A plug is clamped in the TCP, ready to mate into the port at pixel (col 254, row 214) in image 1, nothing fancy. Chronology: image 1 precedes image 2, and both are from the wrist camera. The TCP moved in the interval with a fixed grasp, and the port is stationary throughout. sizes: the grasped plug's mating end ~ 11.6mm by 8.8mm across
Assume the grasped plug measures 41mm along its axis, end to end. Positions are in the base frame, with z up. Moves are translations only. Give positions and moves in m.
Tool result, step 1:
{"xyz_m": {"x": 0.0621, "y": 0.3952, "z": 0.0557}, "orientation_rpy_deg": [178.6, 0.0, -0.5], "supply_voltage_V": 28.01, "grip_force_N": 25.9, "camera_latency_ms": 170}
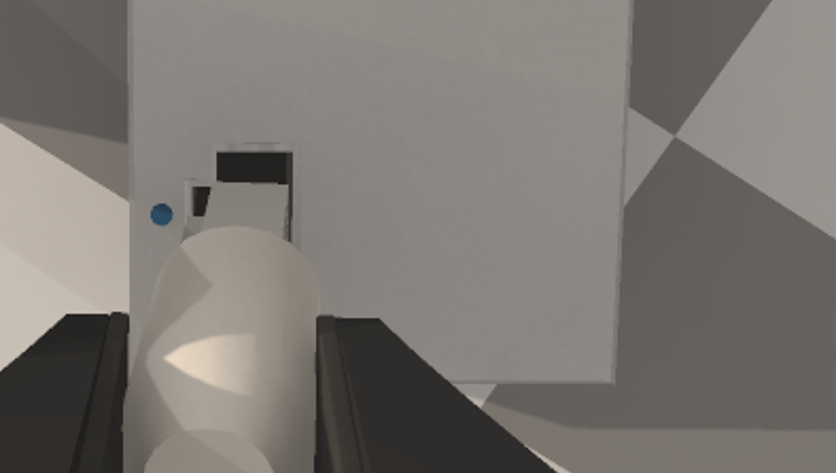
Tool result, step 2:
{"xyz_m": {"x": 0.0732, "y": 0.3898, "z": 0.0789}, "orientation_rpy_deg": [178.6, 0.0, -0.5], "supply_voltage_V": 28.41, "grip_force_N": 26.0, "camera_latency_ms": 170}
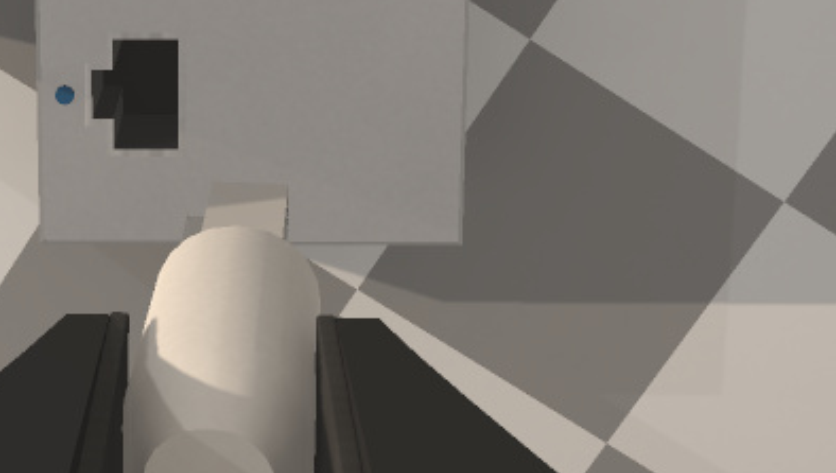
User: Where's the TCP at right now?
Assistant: {"x": 0.0732, "y": 0.3898, "z": 0.0789}
